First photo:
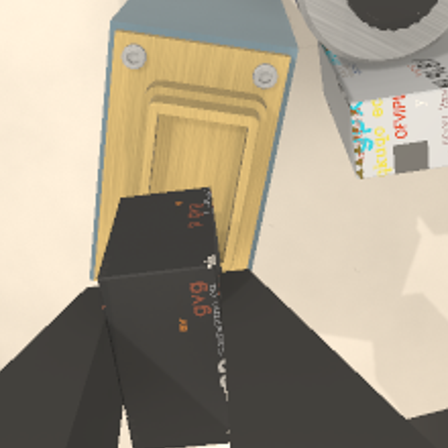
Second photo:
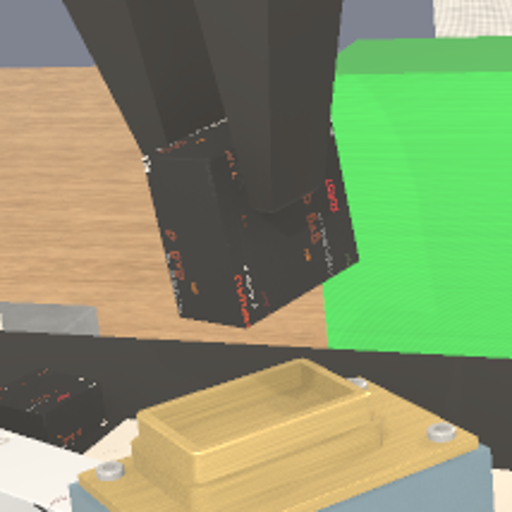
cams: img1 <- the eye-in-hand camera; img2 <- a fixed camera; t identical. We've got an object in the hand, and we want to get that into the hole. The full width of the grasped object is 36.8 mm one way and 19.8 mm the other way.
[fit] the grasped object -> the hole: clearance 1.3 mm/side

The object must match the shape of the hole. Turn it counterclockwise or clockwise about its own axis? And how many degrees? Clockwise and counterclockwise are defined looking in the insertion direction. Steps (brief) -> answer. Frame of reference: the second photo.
Across its leading end, its midline runs from (212, 324) to (325, 257)
Matched to the hole, that would run from (198, 319) to (340, 260)
So it's rolled about 16° counterclockwise
Answer: clockwise, 16°
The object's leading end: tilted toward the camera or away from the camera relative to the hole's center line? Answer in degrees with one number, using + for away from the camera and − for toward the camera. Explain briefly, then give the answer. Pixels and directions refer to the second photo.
Leading end at (271, 289)
10 mm back along its center line: (261, 246)
If it were straight, that would be at (266, 245)
The difference has a component of 0.1 px toward the camera
At about 1.48 px/mm, that's 0.1 / 1.48 = 0.1 mm
Its back end leans asin(0.1 / 10) = 1° that way, so its leading end points away from the camera
Answer: 1
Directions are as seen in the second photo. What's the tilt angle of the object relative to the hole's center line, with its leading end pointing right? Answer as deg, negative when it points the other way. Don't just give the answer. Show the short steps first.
Leading end at (271, 289)
10 mm back along its center line: (261, 246)
If it were straight, that would be at (266, 245)
The difference has a component of 4.9 px left
At about 4.7 px/mm, that's 4.9 / 4.7 = 1.0 mm
Its back end leans asin(1.0 / 10) = 6° that way, so its leading end points right
Answer: 6
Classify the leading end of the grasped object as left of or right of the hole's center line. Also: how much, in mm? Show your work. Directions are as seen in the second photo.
Leading end at (271, 289), hole at (252, 402)
Gap along the axis ≈ 24.4 mm
Pushed straight in, it lands at (281, 394)
Its miss has a component of 30.2 px right
Scale that way ≈ 4.59 px/mm
Offset = 30.2 / 4.59 = 6.6 mm
Answer: right, 6.6 mm
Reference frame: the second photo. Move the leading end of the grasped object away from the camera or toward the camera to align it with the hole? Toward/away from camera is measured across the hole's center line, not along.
toward
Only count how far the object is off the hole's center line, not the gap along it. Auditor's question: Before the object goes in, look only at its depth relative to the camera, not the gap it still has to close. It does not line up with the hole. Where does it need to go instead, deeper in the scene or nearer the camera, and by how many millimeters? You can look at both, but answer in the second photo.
Nearer the camera, 2.7 mm
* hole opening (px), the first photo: (192, 192)
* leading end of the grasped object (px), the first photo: (177, 266)
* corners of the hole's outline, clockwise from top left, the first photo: (157, 113), (248, 127), (223, 263), (141, 250)
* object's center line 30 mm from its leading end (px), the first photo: (173, 343)
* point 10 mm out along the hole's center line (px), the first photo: (189, 210)
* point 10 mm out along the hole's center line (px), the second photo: (247, 359)
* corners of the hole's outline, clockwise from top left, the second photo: (148, 412), (300, 362), (356, 392), (198, 447)
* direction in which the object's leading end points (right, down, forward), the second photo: [0.21, 0.94, 0.26]
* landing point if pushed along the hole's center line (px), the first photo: (185, 215)
